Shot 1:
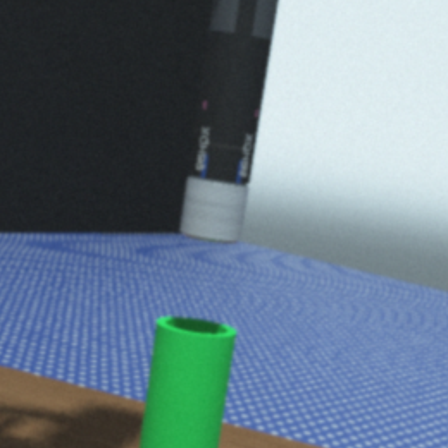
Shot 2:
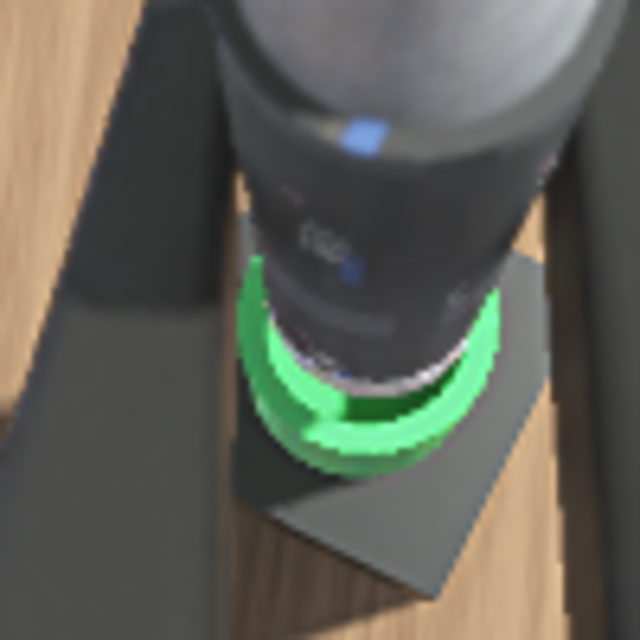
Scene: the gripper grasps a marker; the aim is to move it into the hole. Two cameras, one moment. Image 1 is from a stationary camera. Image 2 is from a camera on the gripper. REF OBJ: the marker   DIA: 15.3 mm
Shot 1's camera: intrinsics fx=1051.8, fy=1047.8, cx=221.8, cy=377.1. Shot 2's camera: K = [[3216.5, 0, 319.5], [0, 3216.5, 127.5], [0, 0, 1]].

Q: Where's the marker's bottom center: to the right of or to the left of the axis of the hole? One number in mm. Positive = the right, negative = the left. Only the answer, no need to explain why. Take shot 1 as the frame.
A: 0
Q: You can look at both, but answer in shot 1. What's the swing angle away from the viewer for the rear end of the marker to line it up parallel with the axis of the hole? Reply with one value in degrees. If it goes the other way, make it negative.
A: 0
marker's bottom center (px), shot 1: [209, 238]
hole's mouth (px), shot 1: [196, 326]
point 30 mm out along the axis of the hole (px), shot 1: [213, 209]
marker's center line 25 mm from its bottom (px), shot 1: [225, 137]
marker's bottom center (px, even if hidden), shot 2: [373, 291]
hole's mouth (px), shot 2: [367, 321]
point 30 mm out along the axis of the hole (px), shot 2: [373, 282]
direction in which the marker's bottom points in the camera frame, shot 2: [0.00, 0.15, 0.99]
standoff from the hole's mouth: 23 mm
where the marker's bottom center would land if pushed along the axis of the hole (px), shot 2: [368, 320]
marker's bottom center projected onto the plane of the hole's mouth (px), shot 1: [196, 326]
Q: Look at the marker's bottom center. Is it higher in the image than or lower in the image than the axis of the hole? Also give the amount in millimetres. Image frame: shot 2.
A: 0 mm
